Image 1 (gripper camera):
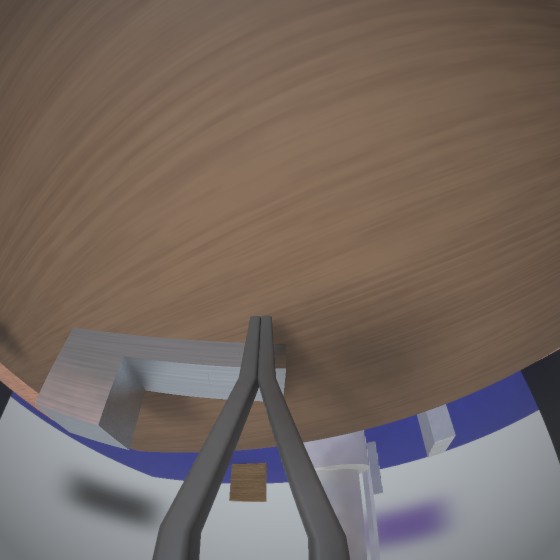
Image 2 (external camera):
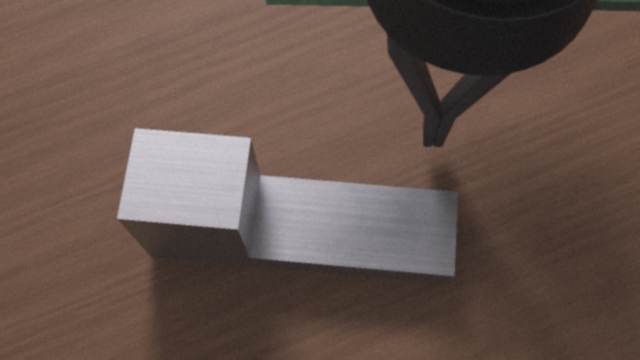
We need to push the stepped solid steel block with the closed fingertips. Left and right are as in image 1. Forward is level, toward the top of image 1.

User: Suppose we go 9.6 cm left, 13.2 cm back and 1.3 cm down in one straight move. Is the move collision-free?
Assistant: No.
